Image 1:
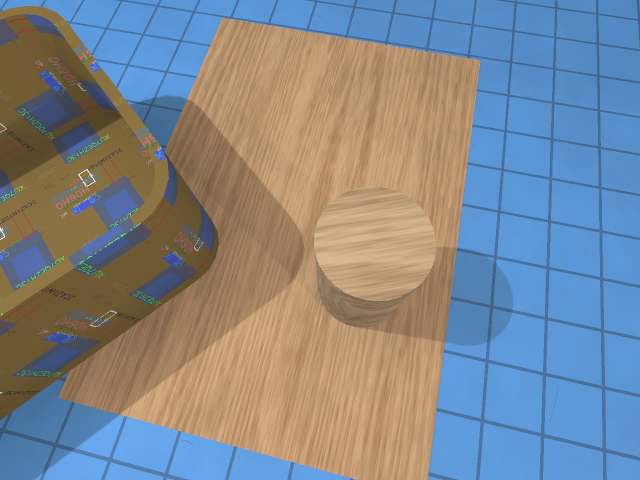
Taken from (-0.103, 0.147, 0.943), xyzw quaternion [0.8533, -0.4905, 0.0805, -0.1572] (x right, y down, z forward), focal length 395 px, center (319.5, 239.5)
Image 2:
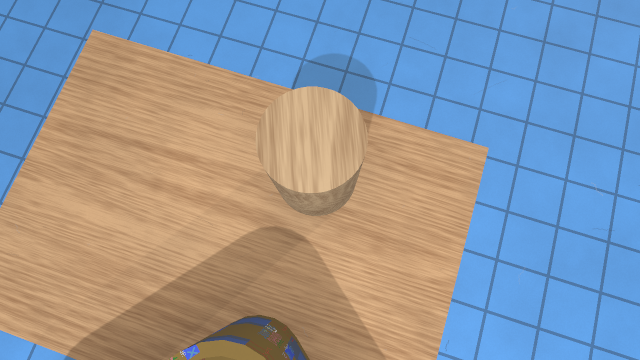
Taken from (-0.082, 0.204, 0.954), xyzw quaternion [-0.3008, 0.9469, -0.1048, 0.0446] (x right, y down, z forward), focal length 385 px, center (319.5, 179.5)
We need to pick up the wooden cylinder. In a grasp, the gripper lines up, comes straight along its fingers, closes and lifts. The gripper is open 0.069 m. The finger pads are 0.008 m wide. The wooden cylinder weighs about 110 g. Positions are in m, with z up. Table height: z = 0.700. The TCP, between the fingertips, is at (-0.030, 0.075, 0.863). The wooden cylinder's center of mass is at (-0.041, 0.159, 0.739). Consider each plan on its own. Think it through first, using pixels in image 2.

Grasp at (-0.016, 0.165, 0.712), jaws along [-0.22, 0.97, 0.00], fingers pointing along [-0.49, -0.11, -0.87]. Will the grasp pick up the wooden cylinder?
Open fingertips: (258, 207) and (301, 113)
Their height above the table: 0.012 m
Way in: clear.
The fingers overlap it by 0.010 m from their tips.
They only catch its edge, so the first finger pushes it aside.
Answer: No.

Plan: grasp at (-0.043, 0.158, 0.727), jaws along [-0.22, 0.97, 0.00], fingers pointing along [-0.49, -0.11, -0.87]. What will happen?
Open fingertips: (295, 220) and (338, 118)
Their height above the table: 0.027 m
Way in: clear.
The fingers overlap it by 0.060 m from their tips.
Width at the pads: 0.053 m
Once gripped, the pads press on it head-on.
Weight: about 110 g
Center of mass: (314, 160)
The pads can hold that.
Answer: It's held firmly, and lifts cleanly.

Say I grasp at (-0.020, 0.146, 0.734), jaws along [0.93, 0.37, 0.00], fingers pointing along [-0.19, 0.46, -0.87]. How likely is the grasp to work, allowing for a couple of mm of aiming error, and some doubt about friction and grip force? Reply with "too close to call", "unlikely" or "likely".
Open fingertips: (244, 116) and (354, 140)
Their height above the table: 0.034 m
Way in: a finger hits the wooden cylinder at (354, 140).
Answer: unlikely

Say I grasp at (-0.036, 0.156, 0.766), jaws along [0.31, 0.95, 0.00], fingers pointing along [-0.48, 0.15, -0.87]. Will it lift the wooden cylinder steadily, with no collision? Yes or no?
Open fingertips: (252, 176) and (360, 99)
Their height above the table: 0.066 m
Way in: clear.
The fingers overlap it by 0.017 m from their tips.
Width at the pads: 0.053 m
Once gripped, the pads press on it about 5° from head-on.
Weight: about 110 g
Center of mass: (314, 160)
The pads can hold that.
Answer: Yes

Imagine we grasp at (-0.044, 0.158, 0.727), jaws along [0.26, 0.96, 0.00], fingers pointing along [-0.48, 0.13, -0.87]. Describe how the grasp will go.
Open fingertips: (275, 204) and (363, 134)
Their height above the table: 0.027 m
Way in: clear.
The fingers overlap it by 0.060 m from their tips.
Width at the pads: 0.053 m
Once gripped, the pads press on it head-on.
Weight: about 110 g
Center of mass: (314, 160)
The pads can hold that.
Answer: It's held firmly, and lifts cleanly.

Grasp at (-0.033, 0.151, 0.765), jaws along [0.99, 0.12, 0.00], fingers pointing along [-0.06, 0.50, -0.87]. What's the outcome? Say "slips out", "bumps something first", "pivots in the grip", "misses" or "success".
Open fingertips: (252, 98) and (368, 157)
Their height above the table: 0.065 m
Way in: clear.
The fingers overlap it by 0.018 m from their tips.
Width at the pads: 0.051 m
Once gripped, the pads press on it about 10° from head-on.
Weight: about 110 g
Center of mass: (314, 160)
The pads can hold that.
Answer: success

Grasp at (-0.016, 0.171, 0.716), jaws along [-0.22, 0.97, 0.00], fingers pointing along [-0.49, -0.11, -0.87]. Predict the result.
Open fingertips: (249, 214) and (293, 118)
Their height above the table: 0.016 m
Way in: clear.
The fingers overlap it by 0.006 m from their tips.
They only catch its edge, so the first finger pushes it aside.
Answer: A finger catches its edge, and pushes it aside.

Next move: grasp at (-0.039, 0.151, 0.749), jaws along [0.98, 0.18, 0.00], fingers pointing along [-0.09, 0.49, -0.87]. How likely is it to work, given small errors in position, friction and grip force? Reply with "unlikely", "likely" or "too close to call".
Open fingertips: (263, 119) and (375, 168)
Their height above the table: 0.049 m
Way in: clear.
The fingers overlap it by 0.035 m from their tips.
Width at the pads: 0.052 m
Once gripped, the pads press on it about 15° from head-on.
Weight: about 110 g
Center of mass: (314, 160)
The pads can hold that.
Answer: likely
